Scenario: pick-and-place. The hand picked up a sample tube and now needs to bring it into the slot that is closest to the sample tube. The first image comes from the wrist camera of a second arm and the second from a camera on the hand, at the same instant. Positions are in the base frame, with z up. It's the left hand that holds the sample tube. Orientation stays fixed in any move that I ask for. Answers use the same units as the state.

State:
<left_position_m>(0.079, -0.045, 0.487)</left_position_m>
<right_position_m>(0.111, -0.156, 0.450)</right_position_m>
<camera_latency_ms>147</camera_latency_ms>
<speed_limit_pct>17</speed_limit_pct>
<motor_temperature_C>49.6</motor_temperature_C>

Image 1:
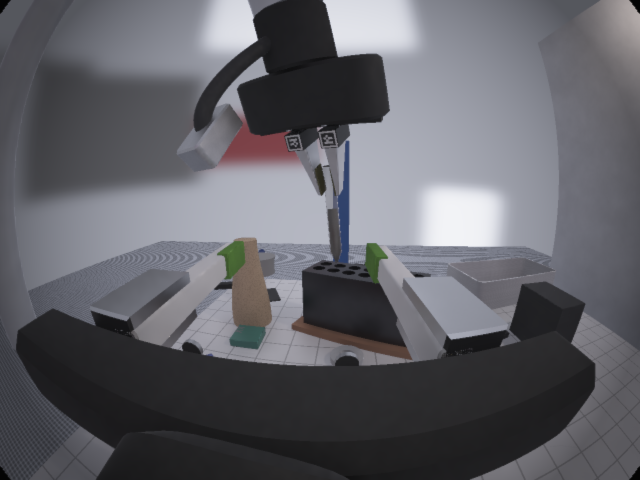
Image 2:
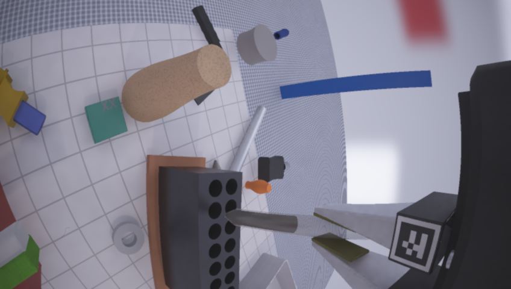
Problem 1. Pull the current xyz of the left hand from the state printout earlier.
(0.079, -0.045, 0.487)
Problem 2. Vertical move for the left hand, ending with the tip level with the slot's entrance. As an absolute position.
(0.079, -0.045, 0.478)
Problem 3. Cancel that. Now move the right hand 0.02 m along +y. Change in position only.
(0.000, 0.020, 0.000)
